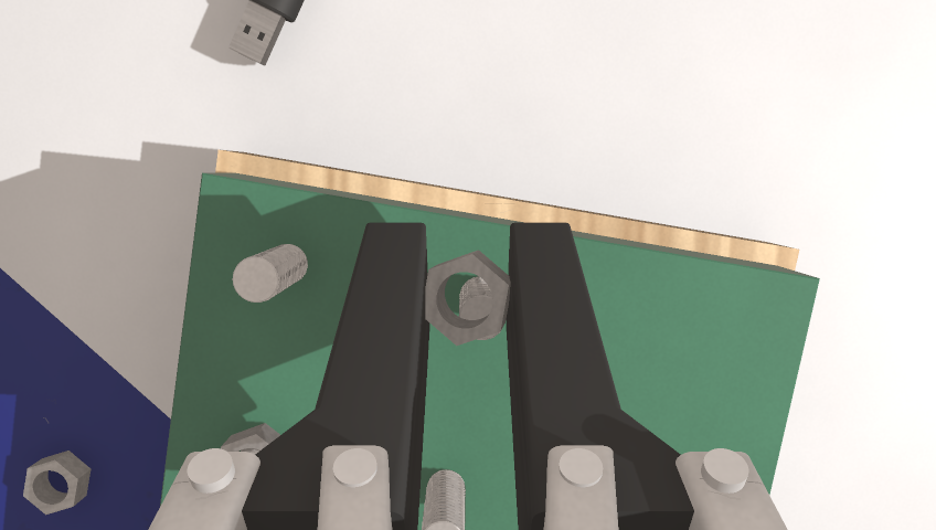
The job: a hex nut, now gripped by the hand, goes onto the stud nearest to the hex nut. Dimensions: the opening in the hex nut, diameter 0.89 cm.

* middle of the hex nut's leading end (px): (471, 293)
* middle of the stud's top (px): (481, 318)
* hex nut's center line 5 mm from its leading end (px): (466, 298)
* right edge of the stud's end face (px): (504, 318)
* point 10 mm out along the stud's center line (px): (483, 330)
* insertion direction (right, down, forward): [0.00, -0.12, 0.99]
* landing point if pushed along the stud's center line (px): (471, 292)
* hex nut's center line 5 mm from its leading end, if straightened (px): (471, 298)
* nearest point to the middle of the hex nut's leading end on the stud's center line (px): (482, 319)
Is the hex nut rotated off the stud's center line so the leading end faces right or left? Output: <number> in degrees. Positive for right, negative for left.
9
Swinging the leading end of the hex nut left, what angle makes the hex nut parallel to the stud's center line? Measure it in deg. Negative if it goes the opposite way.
9
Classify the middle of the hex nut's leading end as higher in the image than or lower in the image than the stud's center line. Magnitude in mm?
higher, 4 mm
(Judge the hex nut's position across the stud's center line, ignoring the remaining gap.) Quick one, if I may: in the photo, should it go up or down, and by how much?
Down, 4 mm
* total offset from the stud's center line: 5 mm
